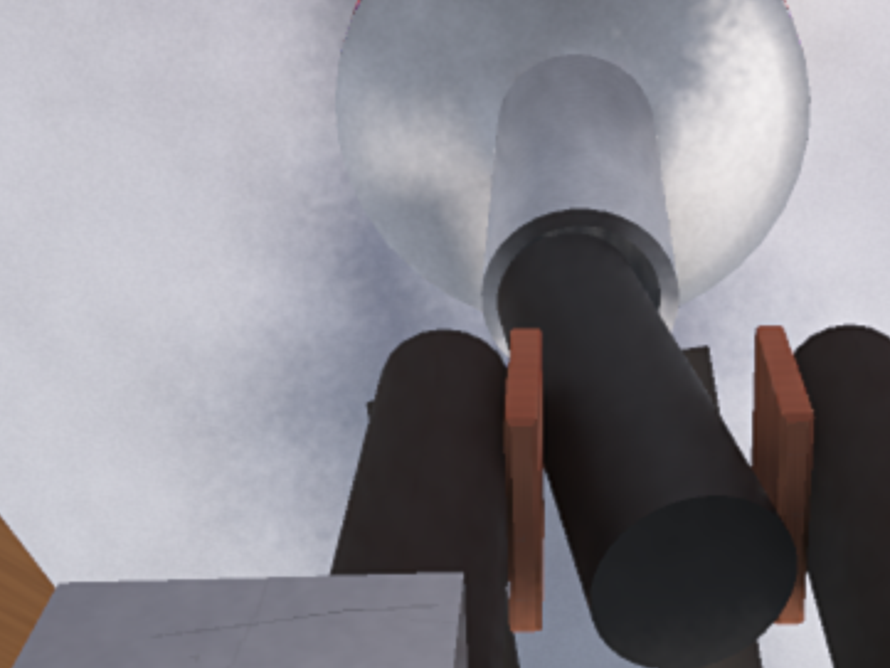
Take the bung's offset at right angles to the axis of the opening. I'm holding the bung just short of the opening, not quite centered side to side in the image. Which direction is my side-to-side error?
Leftward.
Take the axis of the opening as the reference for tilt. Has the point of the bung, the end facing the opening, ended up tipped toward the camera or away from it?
Toward the camera
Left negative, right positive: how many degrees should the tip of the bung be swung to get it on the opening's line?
12°
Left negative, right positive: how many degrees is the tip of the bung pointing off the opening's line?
-12°
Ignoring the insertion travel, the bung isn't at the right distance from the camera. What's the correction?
Move it farther from the camera.
